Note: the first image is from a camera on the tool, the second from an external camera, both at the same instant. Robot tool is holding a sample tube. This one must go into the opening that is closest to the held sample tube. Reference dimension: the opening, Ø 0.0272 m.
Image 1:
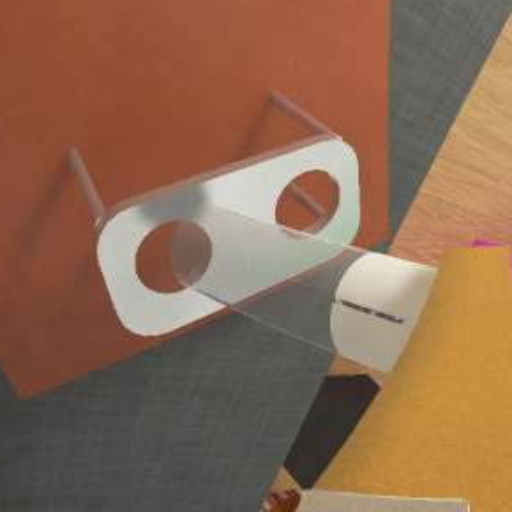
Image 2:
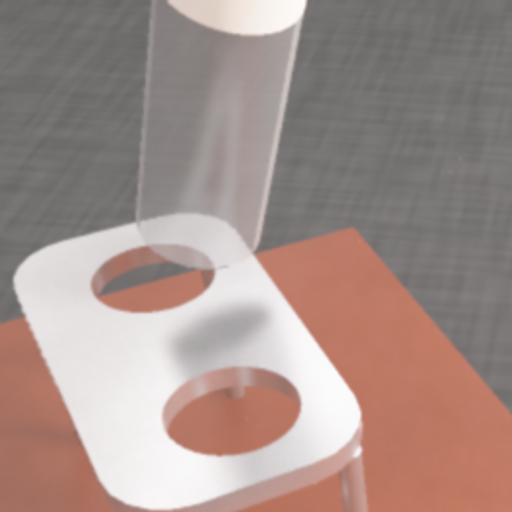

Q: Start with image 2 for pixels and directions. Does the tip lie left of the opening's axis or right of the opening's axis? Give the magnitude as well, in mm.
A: 11.7 mm right
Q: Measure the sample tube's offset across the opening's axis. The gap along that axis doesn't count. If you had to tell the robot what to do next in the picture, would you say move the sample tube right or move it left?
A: I'd say move it left.
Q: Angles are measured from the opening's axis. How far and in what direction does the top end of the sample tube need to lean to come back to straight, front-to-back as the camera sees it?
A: 16° away from the camera
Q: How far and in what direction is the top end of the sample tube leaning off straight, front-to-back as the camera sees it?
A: 16° toward the camera
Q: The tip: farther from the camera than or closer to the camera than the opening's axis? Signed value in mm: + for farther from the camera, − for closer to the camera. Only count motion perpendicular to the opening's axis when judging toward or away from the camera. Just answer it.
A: -4.4
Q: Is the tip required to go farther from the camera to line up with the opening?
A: Yes
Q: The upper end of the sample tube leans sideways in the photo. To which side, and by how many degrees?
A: Right, 13°
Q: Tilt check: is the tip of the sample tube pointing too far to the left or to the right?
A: left
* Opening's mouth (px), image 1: (174, 258)
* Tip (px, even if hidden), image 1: (202, 246)
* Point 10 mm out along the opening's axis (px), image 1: (185, 275)
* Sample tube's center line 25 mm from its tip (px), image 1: (259, 269)
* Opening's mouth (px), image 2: (153, 277)
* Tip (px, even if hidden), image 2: (198, 227)
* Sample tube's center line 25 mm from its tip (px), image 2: (210, 139)
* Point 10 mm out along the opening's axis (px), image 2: (144, 238)
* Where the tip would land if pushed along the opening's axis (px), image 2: (209, 279)
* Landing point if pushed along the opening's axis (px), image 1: (186, 223)
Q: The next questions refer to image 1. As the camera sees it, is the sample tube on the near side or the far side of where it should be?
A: the near side
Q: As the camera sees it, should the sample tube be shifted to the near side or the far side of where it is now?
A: the far side
